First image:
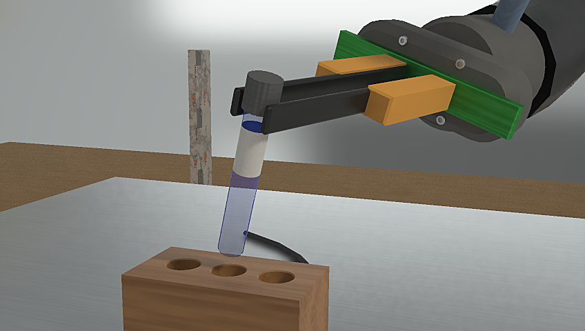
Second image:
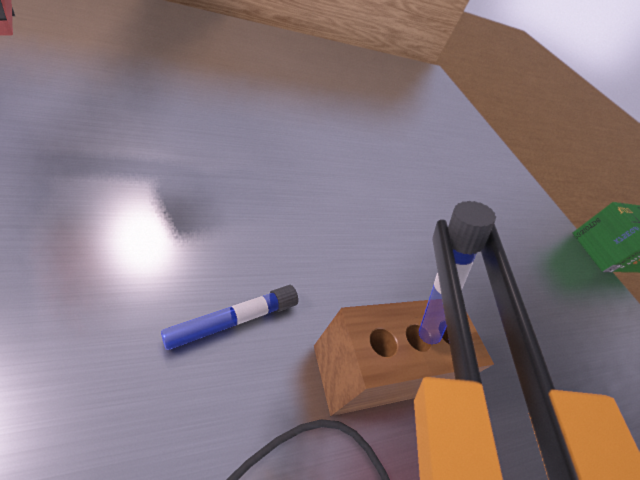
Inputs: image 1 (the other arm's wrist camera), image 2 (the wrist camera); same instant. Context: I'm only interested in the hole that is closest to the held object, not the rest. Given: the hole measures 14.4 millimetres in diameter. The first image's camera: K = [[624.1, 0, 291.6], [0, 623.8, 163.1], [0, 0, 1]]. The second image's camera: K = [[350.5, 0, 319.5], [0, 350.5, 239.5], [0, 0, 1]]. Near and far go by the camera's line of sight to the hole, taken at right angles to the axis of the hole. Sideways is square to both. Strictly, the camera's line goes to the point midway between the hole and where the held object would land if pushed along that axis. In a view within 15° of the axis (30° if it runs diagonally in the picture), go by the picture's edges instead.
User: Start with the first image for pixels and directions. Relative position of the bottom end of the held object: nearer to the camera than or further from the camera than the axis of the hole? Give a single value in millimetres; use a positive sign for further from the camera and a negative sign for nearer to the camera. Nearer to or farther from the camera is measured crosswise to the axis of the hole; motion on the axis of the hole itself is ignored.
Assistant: 2.2
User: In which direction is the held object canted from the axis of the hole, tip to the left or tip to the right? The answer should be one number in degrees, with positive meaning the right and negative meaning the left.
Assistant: -10
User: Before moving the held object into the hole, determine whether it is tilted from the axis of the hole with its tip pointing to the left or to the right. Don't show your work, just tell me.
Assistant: left
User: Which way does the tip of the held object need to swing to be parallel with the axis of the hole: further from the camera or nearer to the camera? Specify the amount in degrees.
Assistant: 17 degrees nearer
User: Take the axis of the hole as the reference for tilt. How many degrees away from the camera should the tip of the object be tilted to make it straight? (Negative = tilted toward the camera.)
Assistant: -17°
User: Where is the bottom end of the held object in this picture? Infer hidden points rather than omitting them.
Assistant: [230, 250]
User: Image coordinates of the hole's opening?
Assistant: [228, 270]
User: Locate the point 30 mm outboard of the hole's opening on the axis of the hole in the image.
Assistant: [227, 199]
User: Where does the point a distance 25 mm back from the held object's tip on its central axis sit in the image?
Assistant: [240, 199]
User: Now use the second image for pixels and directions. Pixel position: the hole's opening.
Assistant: [419, 337]
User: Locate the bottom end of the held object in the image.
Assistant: [429, 335]
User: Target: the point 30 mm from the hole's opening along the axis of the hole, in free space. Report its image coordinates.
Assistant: [453, 309]
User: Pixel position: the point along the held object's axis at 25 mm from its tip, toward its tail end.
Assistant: [440, 304]
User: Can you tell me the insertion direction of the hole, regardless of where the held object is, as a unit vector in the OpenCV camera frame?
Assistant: [-0.30, 0.61, 0.73]
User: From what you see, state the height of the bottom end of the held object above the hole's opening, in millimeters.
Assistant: 7.8
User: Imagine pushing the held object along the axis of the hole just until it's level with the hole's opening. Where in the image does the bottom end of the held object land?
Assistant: [421, 341]
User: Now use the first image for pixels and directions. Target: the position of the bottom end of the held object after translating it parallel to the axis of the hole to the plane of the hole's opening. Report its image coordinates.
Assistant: [230, 268]
